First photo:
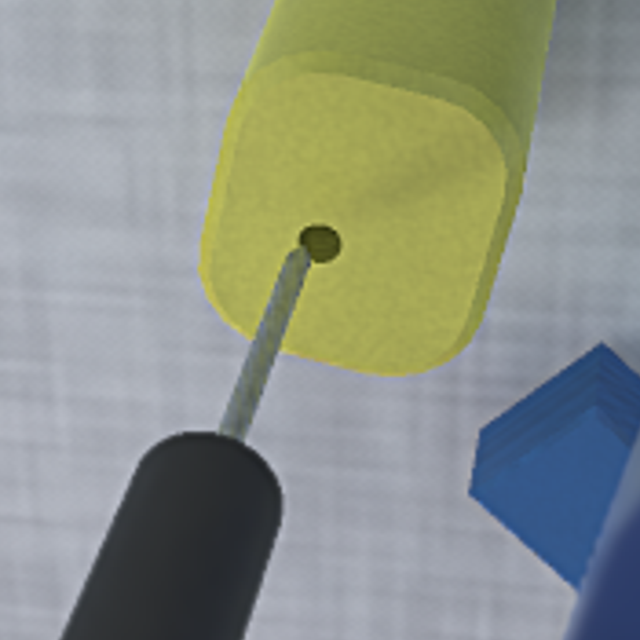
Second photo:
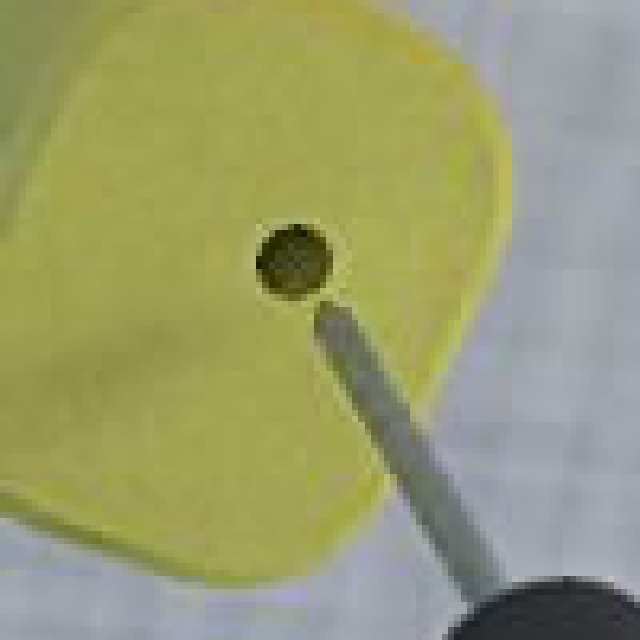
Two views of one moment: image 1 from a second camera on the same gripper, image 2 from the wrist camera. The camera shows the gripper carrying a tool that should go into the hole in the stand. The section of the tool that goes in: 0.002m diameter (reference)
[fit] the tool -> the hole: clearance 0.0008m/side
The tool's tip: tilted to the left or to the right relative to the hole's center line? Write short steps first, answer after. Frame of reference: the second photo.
Tip at [320, 303]
30 mm back along its center line: [480, 580]
If it were straight, that would be at [504, 503]
The difference has a component of 24.4 px to the left
At about 25.1 px/mm, that's 24.4 / 25.1 = 1.0 mm
Its tail end leans asin(1.0 / 30) = 2° that way, so its tip points to the right
=> right
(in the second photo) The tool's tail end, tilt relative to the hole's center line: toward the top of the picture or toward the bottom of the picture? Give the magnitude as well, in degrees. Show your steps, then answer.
Tip at [320, 303]
30 mm back along its center line: [480, 580]
If it were straight, that would be at [504, 503]
The difference has a component of 75.8 px toward the bottom of the picture
At about 24.49 px/mm, that's 75.8 / 24.49 = 3.1 mm
Its tail end leans asin(3.1 / 30) = 6° that way, so its tip points toward the top of the picture
=> down, 6°
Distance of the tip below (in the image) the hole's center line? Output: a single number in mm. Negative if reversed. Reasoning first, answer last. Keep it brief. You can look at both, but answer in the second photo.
Tip at [320, 303], hole at [294, 262]
Gap along the axis ≈ 2.5 mm
Pushed straight in, it lands at [307, 289]
Its miss has a component of 27.5 px toward the bottom of the picture
Scale that way ≈ 21.22 px/mm
Offset = 27.5 / 21.22 = 1.3 mm
=> 1.3
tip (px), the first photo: [303, 246]
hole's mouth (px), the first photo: [319, 243]
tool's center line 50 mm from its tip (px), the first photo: [177, 576]
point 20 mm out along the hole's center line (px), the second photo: [406, 383]
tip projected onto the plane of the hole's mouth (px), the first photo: [308, 230]
